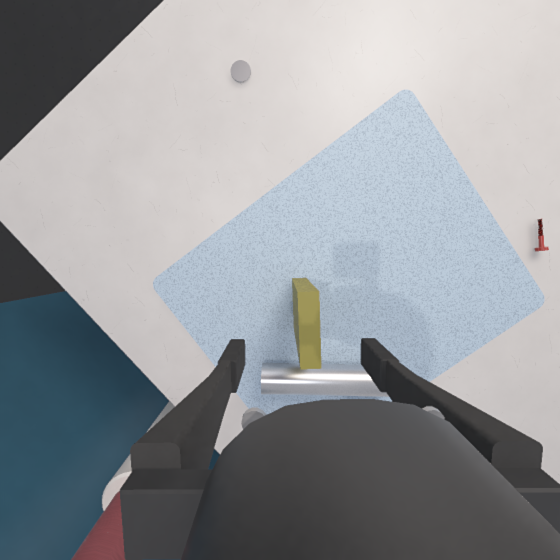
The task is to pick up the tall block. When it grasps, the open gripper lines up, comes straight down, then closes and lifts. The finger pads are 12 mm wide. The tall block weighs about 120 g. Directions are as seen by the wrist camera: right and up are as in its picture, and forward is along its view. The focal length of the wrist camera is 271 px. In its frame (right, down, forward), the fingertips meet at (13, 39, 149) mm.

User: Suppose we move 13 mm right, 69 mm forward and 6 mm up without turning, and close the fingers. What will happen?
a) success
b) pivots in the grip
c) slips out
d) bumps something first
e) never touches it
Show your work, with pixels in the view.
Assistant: Open fingertips: (273, 321) and (351, 321)
Their height above the table: 118 mm
Way in: clear.
Between the pads: nothing. They close 3 mm short of it.
Answer: e
